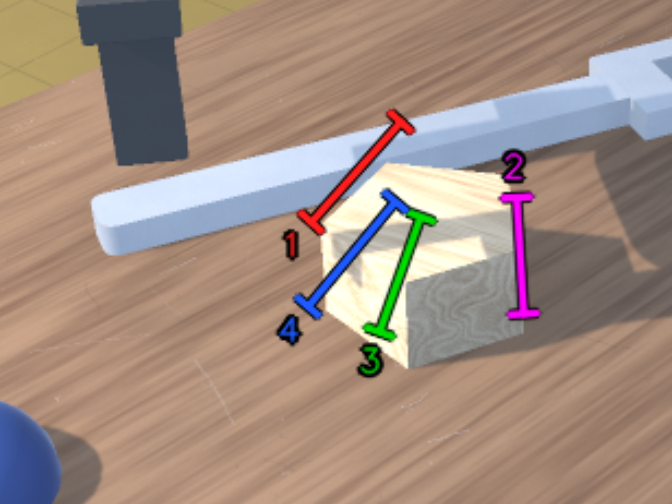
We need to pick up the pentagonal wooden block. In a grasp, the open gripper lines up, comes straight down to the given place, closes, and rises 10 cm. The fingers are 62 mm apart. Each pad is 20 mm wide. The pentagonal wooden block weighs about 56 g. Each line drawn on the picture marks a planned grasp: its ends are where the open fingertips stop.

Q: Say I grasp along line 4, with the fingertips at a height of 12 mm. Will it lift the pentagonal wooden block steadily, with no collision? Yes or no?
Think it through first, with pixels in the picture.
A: Open fingertips: [308, 306] and [395, 201]
Way in: clear.
The fingers overlap it by 22 mm from their tips.
Width at the pads: 45 mm
Once gripped, the pads press on it about 20° from head-on.
Weight: about 56 g
Center of mass: [429, 260], 25 mm horizontally from the middle of where it's gripped
The pads can hold that.
Answer: Yes
